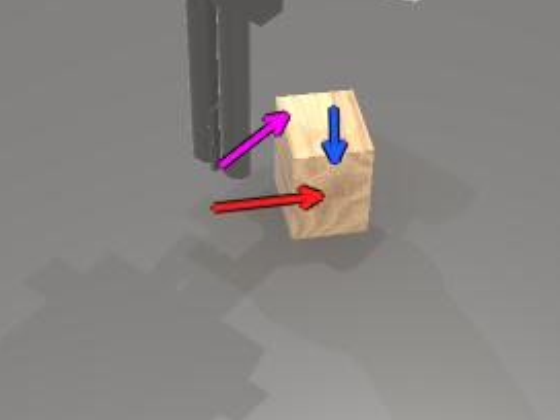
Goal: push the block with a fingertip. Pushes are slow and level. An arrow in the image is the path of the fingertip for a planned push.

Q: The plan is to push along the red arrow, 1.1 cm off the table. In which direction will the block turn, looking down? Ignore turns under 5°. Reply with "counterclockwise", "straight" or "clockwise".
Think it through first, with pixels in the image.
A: The push goes from (215, 207) to (319, 195).
In the image, it goes mostly right.
The center of mass is at (321, 164). Projected to the push's height, it's at (321, 184).
The push's line passes below the center of mass.
Pushing right, below the center of mass, turns it counterclockwise.
Answer: counterclockwise
